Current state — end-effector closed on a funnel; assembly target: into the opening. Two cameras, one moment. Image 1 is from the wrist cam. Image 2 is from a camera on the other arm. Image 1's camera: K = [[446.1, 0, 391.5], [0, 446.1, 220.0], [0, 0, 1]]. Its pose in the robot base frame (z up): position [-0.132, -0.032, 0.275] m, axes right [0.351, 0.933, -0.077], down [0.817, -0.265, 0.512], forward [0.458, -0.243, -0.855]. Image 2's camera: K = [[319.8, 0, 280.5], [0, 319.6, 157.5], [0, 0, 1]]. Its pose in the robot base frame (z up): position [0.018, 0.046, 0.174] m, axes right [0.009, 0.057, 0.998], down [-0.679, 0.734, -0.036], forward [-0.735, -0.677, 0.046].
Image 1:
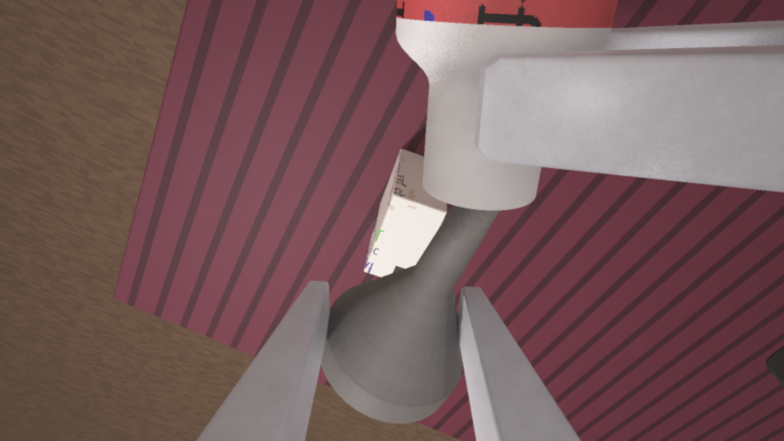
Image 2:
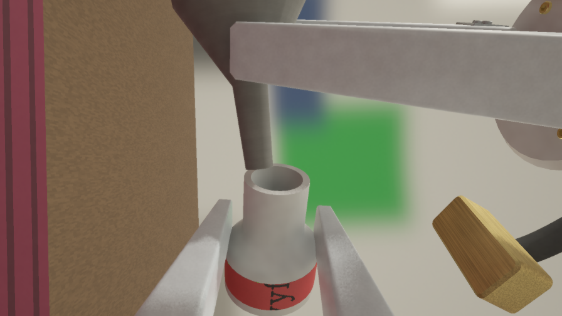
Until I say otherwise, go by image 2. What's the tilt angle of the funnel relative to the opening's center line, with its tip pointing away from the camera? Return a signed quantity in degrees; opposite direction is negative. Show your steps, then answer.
If it were straight, the funnel would be seen about 63° from end-on
It's seen about 83° from end-on
Its rear end leans 83 - 63 = 20° away from the camera, so its tip points towards the camera
Answer: -20
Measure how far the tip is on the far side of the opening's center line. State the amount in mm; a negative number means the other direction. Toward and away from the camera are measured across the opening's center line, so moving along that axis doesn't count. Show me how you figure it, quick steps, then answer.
Image 2: tip at [259, 167], opening at [277, 177]
Image 1: tip at [483, 196], opening at [478, 186]
Let g be the gap along the axis, d the offset away from image 2's camera, and s the offset to the right in image 2
s ≈ -7.2 mm
In image 2 it looks 3.3 mm out along the axis: 0.88 g + 0.47 d + 0.01 s = 3.3
In image 1 it looks 1.6 mm across the axis (right is positive): -0.98 d + 0.19 s = 1.6
Solving: g = 5.4 mm, d = -3.0 mm
Answer: -3.0
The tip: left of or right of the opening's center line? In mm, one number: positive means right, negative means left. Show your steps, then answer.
Tip at [259, 167], opening at [277, 177]
Gap along the axis ≈ 5.6 mm
Pushed straight in, it lands at [258, 180]
Its miss has a component of 18.1 px left
Scale that way ≈ 2.49 px/mm
Offset = 18.1 / 2.49 = 7.3 mm
Answer: -7.3
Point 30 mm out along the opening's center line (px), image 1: [464, 290]
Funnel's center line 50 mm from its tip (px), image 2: [244, 35]
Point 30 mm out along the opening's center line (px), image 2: [282, 105]
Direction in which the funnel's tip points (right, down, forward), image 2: [0.11, 0.99, 0.09]
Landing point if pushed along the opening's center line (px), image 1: [486, 176]
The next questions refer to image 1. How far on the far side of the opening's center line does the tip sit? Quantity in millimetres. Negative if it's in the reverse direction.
7.7
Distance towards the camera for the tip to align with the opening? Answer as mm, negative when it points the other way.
7.7
